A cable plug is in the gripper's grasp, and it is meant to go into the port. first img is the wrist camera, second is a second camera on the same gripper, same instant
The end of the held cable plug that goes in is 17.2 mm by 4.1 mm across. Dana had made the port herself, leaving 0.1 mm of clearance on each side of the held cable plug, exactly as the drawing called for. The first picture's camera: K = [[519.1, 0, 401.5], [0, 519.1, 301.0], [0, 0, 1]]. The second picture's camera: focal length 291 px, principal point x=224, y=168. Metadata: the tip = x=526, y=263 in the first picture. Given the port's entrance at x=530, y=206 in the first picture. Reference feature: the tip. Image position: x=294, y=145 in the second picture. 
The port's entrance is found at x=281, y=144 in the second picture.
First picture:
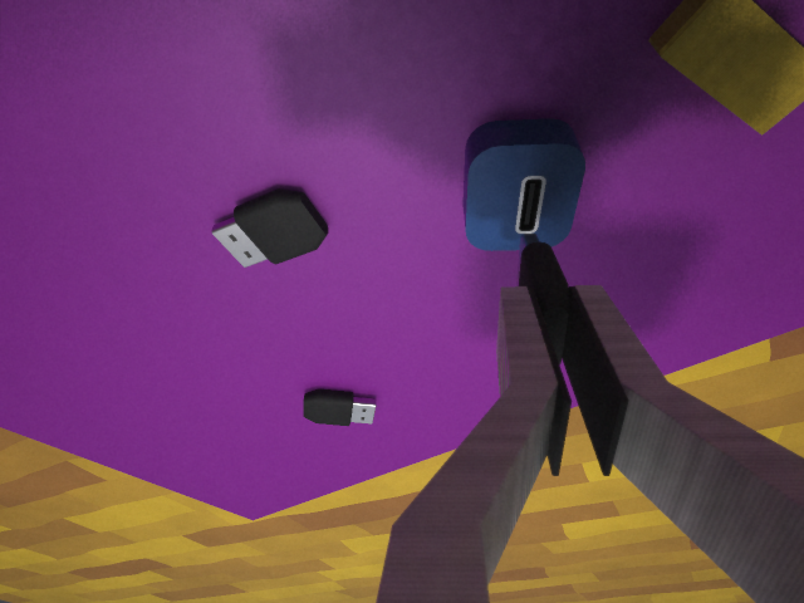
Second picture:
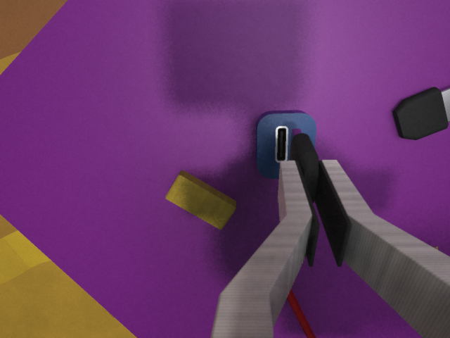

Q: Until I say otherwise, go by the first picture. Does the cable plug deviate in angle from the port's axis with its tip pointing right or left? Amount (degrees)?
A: 4° left
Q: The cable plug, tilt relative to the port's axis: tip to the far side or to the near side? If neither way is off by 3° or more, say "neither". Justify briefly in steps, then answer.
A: If it were straight, the cable plug would be seen about 44° from end-on
It's seen about 30° from end-on
Its back end leans 44 - 30 = 14° to the near side, so its tip points to the far side
Answer: Far side
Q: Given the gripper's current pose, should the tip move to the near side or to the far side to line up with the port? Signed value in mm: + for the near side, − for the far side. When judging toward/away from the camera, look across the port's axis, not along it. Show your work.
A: The first picture: tip at x=526, y=263, port at x=530, y=206
The second picture: tip at x=294, y=145, port at x=281, y=144
Let g be the gap along the axis, d the offset away from the first picture's camera, and s the offset to the right in the first picture
s ≈ -4.2 mm
In the first picture it looks 13.8 mm out along the axis: 0.62 g + 0.78 d + 0.02 s = 13.8
In the second picture it looks 3.4 mm out along the axis: 0.27 g - 0.93 d - 0.23 s = 3.4
Solving: g = 18.8 mm, d = 2.8 mm
Answer: +2.8
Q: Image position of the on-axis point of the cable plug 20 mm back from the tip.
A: x=540, y=306
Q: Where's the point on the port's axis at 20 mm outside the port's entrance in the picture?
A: x=541, y=255
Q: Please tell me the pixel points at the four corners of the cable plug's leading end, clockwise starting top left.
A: x=520, y=233, x=537, y=232, x=531, y=292, x=515, y=292
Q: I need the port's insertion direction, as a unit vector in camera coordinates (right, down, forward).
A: [0.02, -0.73, 0.68]
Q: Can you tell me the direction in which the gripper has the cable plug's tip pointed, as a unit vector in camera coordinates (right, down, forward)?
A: [0.04, -0.54, 0.84]
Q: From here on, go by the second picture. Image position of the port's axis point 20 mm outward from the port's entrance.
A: x=287, y=154
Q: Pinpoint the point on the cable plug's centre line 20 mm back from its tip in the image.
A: x=303, y=169
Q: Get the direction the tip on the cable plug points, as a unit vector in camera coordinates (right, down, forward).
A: [0.04, -0.54, 0.84]
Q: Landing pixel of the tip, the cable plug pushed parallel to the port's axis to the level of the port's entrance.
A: x=288, y=137
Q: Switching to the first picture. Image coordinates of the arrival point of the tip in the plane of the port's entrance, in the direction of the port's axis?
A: x=516, y=217
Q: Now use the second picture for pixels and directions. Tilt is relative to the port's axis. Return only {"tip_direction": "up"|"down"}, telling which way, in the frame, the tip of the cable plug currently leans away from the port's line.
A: {"tip_direction": "up"}
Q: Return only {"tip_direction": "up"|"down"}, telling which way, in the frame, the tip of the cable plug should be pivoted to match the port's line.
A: {"tip_direction": "down"}
